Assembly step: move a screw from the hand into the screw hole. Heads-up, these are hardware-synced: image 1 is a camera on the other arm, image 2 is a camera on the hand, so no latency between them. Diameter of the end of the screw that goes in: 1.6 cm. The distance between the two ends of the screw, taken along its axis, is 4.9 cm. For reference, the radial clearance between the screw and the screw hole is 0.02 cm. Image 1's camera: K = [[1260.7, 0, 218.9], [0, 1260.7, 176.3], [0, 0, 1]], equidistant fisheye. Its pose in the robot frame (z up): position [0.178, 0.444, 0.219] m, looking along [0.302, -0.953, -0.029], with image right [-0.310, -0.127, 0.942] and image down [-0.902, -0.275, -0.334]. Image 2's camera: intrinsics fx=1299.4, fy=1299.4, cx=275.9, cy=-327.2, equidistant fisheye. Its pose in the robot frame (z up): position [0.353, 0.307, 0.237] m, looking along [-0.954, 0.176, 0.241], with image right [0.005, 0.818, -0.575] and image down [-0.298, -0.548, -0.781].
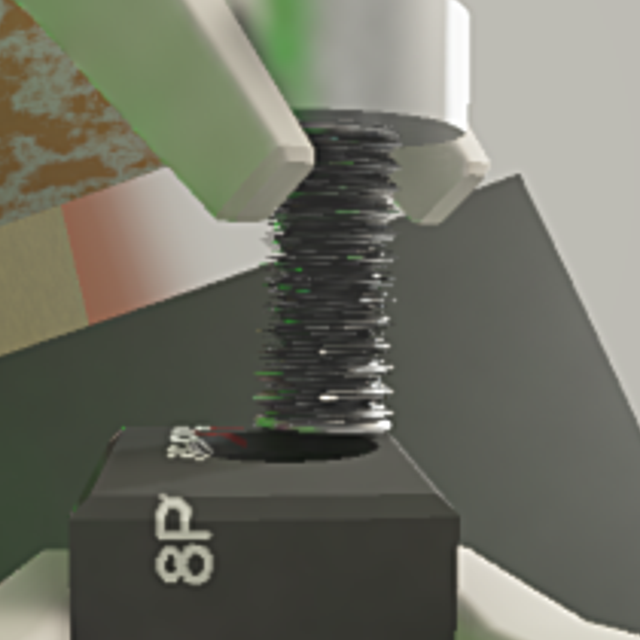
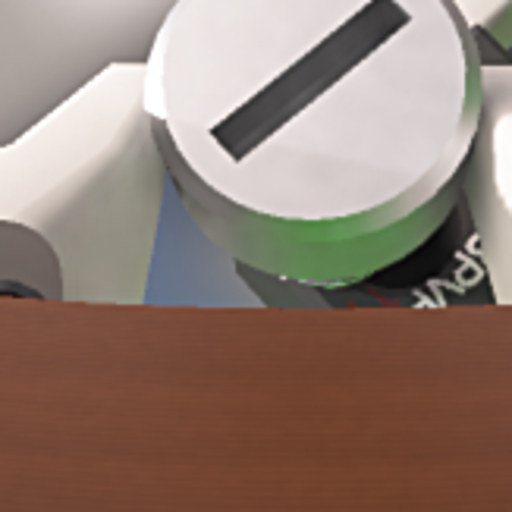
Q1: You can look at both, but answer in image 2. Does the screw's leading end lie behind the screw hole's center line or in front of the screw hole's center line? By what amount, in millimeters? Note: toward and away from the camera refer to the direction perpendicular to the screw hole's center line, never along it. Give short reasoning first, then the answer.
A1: Image 2: leading end at [330, 229], screw hole at [397, 222]
Image 1: leading end at [321, 429], screw hole at [283, 445]
Let g be the gap along the axis, d the offset away from image 2's camera, and s the offset to the right in image 2
s ≈ -7.8 mm
In image 2 it looks -3.1 mm out along the axis: 0.31 g + 0.95 d + 0.07 s = -3.1
In image 1 it looks 1.9 mm out along the axis: 0.99 g - 0.13 d - 0.11 s = 1.9
Solving: g = 0.7 mm, d = -2.9 mm
So: 2.9 mm in front
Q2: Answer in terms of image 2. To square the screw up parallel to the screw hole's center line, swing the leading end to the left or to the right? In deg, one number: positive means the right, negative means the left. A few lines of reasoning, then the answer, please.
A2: Leading end at [330, 229]
30 mm back along its center line: [321, 147]
If it were straight, that would be at [342, 145]
The difference has a component of 20.7 px to the left
At about 9.83 px/mm, that's 20.7 / 9.83 = 2.1 mm
Its tail end leans asin(2.1 / 30) = 4° that way, so its leading end points to the right
So: -4
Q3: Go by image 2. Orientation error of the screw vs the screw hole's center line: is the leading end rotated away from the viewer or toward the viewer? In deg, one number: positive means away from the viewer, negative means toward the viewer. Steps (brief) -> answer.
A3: Leading end at [330, 229]
30 mm back along its center line: [321, 147]
If it were straight, that would be at [342, 145]
The difference has a component of 6.1 px toward the viewer
At about 9.06 px/mm, that's 6.1 / 9.06 = 0.7 mm
Its tail end leans asin(0.7 / 30) = 1° that way, so its leading end points away from the viewer
So: 1
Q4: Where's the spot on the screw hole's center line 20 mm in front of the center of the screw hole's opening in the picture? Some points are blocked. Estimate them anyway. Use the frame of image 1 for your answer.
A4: [284, 259]
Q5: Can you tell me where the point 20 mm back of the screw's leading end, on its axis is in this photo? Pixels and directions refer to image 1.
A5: [328, 252]
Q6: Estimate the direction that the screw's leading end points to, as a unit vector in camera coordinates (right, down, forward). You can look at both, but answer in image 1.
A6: [-0.04, 0.99, -0.10]
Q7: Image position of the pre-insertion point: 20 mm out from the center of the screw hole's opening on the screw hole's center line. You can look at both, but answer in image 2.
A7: [413, 169]
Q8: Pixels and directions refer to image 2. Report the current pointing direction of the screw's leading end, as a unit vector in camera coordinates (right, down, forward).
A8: [0.07, 0.65, 0.75]
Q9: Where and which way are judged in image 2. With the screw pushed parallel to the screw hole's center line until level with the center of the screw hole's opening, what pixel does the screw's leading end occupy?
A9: [330, 230]
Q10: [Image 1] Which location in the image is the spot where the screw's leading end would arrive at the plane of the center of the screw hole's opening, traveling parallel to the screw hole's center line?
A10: [321, 435]
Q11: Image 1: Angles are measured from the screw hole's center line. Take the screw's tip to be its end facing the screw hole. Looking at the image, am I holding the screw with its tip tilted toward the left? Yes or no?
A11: Yes
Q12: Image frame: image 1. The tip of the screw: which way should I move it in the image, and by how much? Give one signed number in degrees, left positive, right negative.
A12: -2°
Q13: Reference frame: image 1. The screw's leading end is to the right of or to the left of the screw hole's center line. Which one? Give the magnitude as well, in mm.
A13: 4.1 mm right
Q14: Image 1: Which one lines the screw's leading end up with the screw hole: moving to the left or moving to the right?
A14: Left
